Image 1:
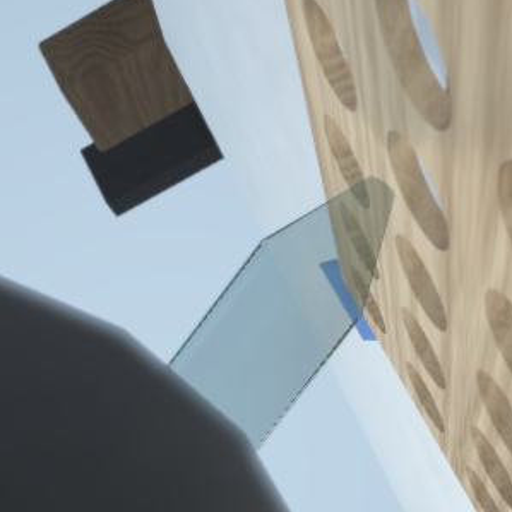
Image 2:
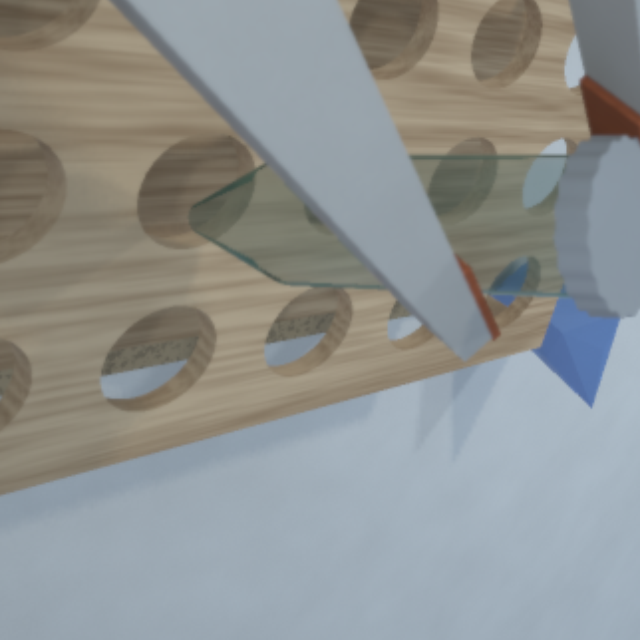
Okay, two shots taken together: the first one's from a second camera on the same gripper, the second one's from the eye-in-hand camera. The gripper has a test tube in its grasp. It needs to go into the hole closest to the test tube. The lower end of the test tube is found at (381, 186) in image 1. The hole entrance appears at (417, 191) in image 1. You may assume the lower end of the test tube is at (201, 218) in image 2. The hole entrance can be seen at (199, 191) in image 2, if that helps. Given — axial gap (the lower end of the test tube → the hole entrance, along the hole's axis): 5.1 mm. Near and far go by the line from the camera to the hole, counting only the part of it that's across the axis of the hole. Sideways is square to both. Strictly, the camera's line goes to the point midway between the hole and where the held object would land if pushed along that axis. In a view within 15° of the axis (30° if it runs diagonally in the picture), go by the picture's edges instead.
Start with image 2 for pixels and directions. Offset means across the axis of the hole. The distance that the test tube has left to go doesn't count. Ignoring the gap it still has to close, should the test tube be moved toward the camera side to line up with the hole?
No
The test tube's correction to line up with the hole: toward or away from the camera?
Away
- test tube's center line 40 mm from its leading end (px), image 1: (236, 376)
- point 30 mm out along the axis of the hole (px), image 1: (258, 275)
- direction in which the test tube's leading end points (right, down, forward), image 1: [0.61, -0.79, -0.08]
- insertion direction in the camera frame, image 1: [0.88, -0.45, -0.13]
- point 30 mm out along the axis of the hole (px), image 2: (320, 271)
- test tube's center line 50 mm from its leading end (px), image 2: (455, 224)
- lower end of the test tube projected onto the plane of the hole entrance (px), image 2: (181, 205)
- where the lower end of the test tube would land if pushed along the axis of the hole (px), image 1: (410, 171)
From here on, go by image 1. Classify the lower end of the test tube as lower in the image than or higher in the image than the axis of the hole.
higher
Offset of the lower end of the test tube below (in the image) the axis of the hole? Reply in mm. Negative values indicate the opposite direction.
-3.5
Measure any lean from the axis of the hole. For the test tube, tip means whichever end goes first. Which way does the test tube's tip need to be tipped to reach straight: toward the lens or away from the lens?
Toward the lens, by 6.8°.
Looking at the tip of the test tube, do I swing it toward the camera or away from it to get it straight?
Toward
